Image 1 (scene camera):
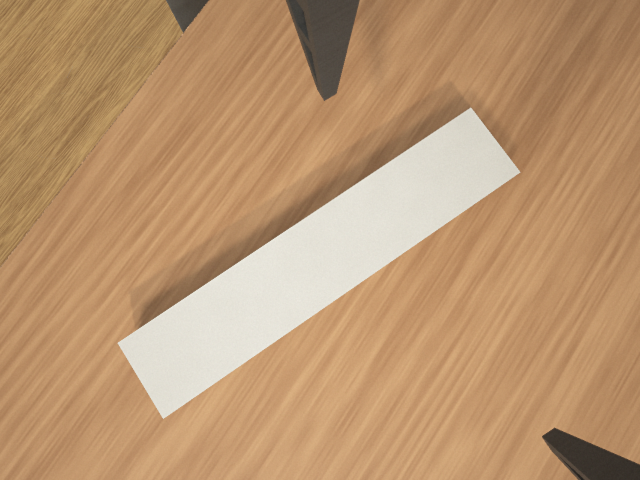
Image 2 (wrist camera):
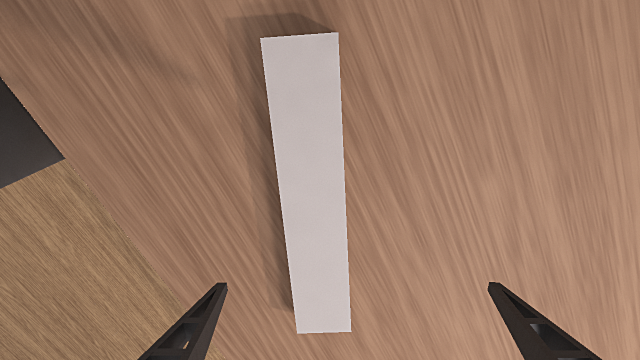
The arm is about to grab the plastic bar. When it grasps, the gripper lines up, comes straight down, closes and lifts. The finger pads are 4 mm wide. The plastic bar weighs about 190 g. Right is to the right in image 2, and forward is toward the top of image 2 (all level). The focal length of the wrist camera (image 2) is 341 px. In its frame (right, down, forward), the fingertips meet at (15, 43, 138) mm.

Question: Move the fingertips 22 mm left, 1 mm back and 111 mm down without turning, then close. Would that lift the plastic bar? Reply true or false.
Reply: true

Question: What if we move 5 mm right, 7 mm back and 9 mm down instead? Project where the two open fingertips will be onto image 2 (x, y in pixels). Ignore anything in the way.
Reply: (246, 285) and (488, 284)

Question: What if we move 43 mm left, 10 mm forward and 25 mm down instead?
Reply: (149, 231) and (374, 229)

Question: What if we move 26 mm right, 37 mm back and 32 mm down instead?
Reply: (300, 302) and (498, 302)

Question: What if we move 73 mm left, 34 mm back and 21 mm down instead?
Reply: (103, 309) and (308, 310)
